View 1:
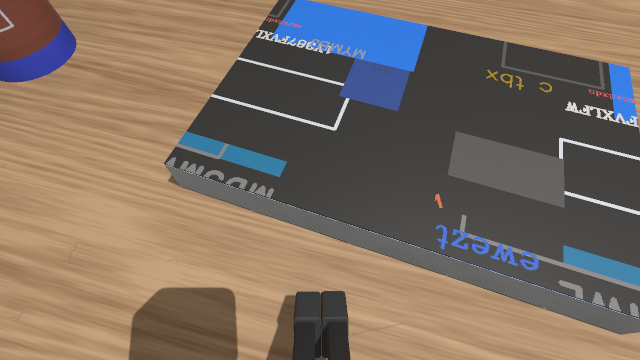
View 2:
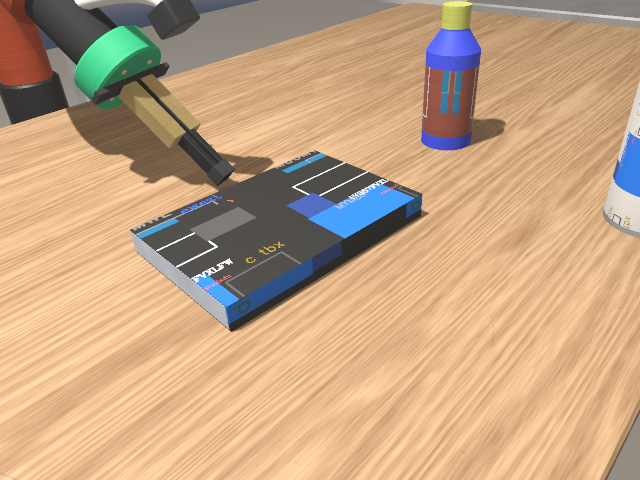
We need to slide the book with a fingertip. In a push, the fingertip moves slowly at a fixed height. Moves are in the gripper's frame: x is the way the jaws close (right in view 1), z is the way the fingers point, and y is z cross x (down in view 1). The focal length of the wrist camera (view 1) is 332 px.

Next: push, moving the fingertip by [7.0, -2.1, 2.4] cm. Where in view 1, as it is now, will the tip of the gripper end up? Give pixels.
[482, 229]

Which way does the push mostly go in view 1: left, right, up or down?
right

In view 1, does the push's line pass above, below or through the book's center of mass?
Below it

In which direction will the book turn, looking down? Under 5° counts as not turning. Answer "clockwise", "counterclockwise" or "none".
counterclockwise
